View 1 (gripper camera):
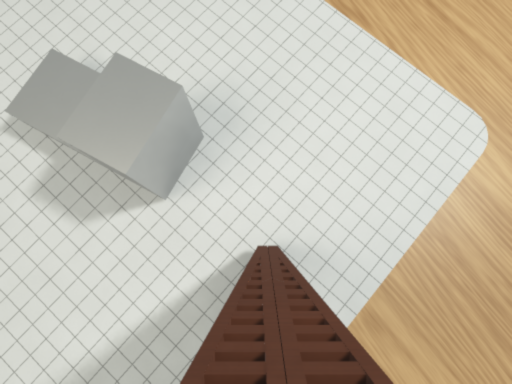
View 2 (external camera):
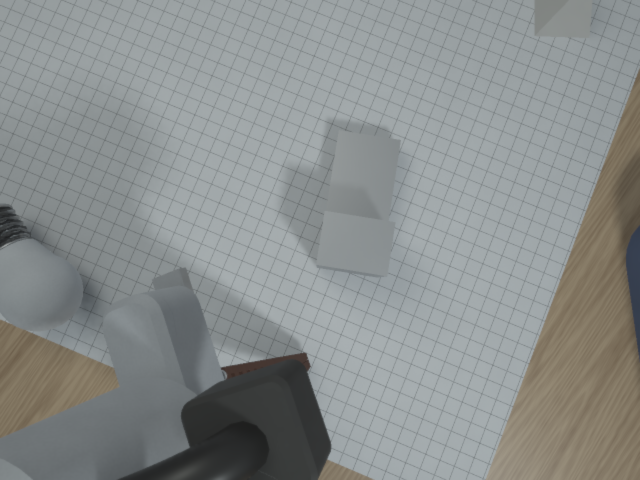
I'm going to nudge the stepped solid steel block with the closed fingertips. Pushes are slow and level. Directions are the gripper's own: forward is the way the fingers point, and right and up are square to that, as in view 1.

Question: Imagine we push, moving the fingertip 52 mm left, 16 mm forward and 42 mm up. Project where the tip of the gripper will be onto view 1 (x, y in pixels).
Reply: (158, 160)

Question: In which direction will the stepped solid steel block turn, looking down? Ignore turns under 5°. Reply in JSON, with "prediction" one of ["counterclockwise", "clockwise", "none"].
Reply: {"prediction": "none"}
